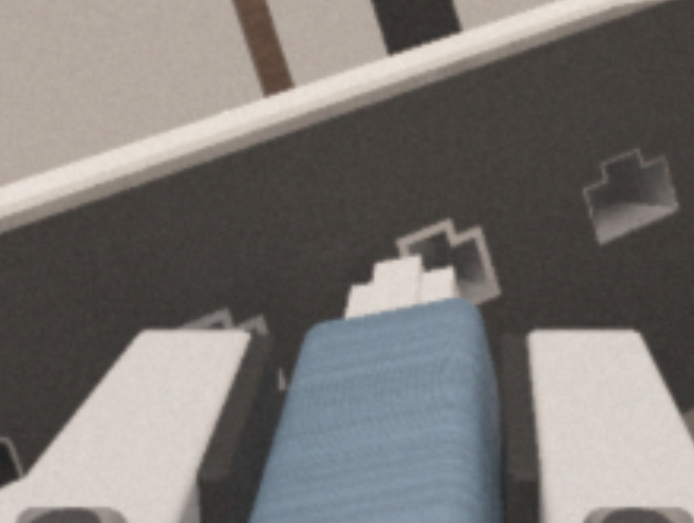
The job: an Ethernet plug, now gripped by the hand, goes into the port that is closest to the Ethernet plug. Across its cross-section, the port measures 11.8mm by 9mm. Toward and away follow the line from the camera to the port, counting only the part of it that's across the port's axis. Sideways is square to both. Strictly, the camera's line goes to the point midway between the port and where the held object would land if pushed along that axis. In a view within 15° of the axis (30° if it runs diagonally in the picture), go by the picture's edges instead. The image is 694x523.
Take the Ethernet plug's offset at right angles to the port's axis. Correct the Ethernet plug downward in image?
No
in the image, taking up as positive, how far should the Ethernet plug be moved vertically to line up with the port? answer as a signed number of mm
+3.6 mm
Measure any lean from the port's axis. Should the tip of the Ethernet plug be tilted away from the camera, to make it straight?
No
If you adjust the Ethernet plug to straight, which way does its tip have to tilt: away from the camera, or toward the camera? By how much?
Toward the camera, 15.8 degrees
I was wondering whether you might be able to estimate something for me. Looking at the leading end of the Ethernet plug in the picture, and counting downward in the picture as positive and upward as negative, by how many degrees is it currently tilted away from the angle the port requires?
-23.7°
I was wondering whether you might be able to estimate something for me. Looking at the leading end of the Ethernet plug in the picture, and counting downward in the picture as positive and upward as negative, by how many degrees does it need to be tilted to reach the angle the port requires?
+23.7°
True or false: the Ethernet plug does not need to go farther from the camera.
False
